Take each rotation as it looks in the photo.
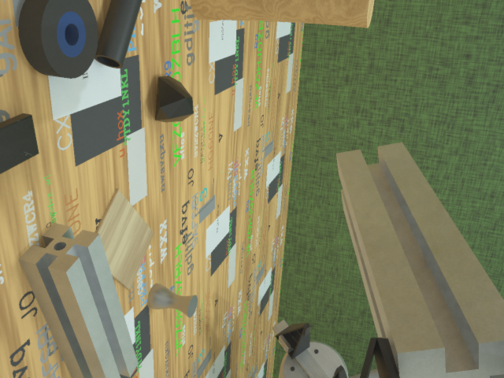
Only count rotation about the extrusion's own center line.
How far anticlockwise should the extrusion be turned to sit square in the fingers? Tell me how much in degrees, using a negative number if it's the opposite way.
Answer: -11

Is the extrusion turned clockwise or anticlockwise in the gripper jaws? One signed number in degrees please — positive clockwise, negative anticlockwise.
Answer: -11
